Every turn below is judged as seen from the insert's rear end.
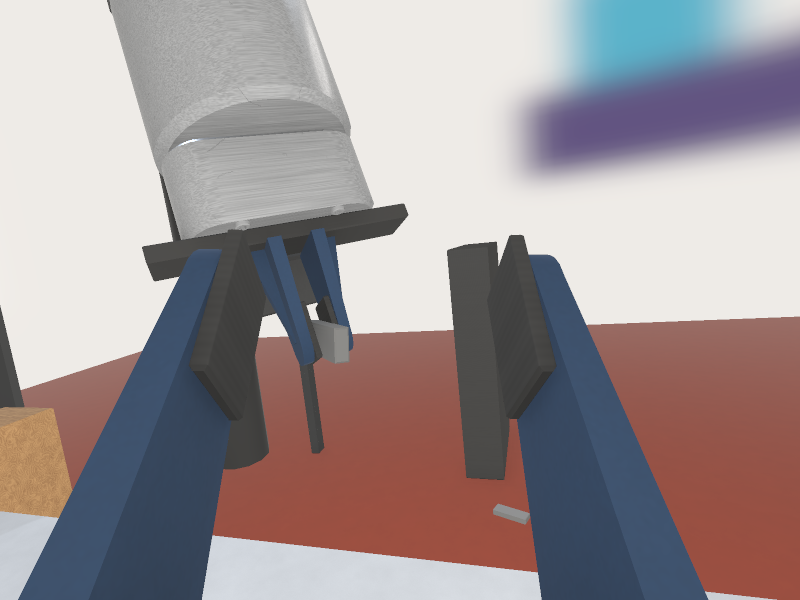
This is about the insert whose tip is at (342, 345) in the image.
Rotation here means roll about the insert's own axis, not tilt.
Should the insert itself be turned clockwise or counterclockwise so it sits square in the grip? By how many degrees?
11.3° clockwise
